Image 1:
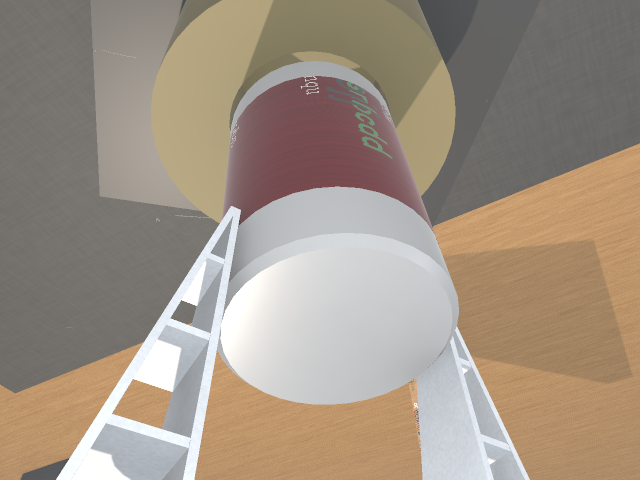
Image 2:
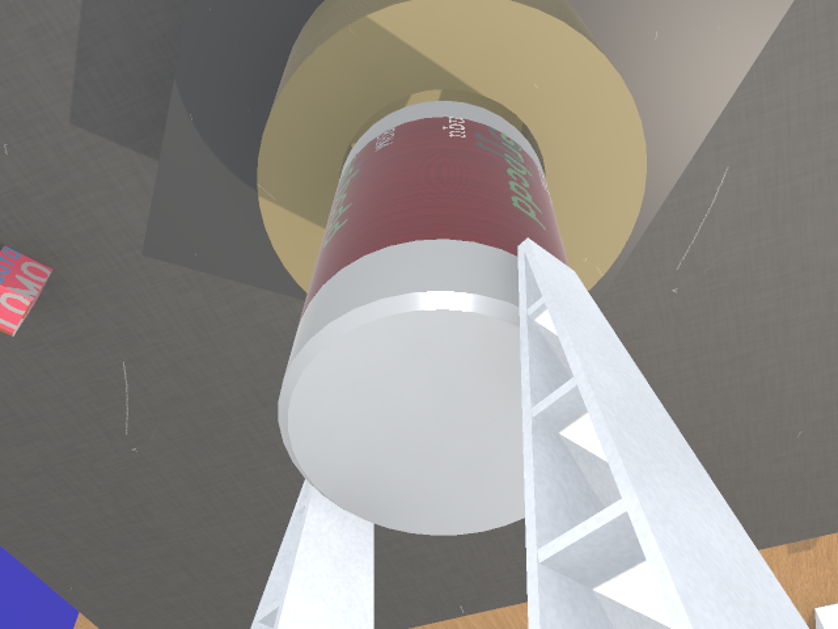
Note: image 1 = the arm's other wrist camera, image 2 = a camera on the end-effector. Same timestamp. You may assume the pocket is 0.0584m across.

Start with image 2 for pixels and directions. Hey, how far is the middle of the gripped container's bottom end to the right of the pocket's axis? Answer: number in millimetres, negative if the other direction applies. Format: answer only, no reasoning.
-0.4

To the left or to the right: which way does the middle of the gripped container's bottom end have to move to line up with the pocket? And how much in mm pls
0.4 mm right

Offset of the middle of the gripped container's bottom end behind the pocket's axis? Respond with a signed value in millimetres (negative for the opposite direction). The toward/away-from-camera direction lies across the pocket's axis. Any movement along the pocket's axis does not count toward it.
-0.5

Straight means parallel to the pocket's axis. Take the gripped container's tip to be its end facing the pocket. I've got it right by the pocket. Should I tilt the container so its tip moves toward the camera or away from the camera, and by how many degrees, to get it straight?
Tip toward the camera, 3°
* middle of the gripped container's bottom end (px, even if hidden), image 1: (311, 136)
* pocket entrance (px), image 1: (310, 128)
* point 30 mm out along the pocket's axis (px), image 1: (312, 177)
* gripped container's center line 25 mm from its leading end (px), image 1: (316, 175)
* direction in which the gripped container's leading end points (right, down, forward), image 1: [-0.07, -0.63, 0.77]
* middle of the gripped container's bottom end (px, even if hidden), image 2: (442, 199)
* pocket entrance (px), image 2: (442, 190)
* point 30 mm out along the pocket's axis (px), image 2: (448, 246)
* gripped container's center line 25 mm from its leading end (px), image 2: (441, 244)
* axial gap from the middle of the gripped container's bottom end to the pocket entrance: 6.4 mm
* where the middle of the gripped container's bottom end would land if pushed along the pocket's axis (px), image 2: (440, 188)
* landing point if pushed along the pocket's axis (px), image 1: (311, 127)
